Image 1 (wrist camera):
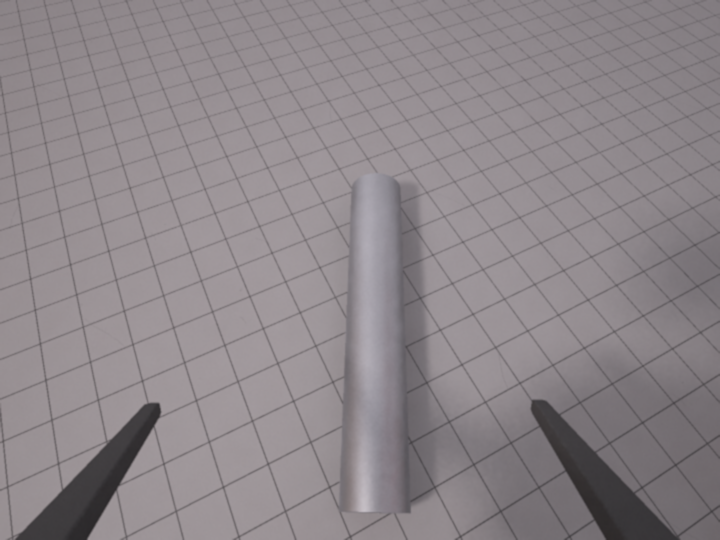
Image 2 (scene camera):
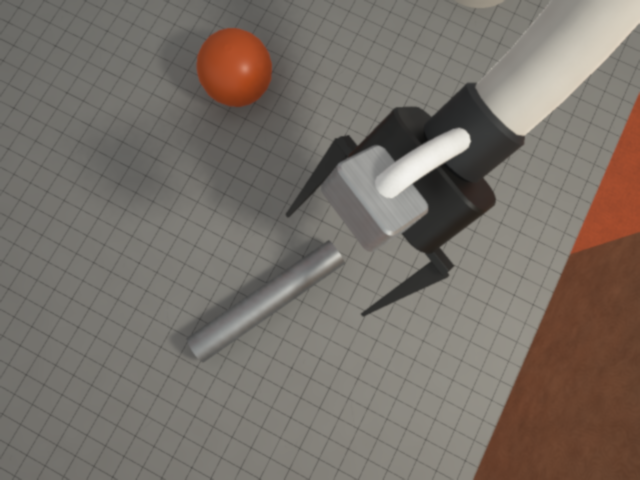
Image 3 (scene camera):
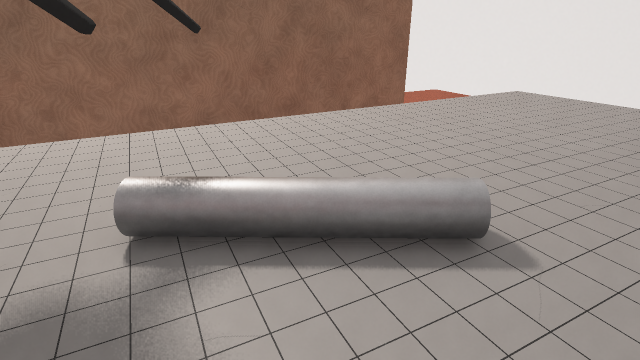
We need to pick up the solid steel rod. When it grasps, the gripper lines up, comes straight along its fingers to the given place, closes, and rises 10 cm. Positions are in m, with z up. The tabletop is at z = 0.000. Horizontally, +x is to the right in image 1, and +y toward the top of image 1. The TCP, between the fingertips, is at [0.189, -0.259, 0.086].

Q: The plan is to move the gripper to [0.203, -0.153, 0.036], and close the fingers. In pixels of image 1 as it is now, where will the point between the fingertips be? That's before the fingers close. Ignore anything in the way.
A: [380, 200]

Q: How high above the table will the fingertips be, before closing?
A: 0.036 m

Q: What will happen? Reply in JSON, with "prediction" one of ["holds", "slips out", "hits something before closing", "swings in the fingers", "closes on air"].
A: {"prediction": "closes on air"}

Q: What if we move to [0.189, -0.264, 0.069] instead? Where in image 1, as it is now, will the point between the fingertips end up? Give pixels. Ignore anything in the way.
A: [347, 440]
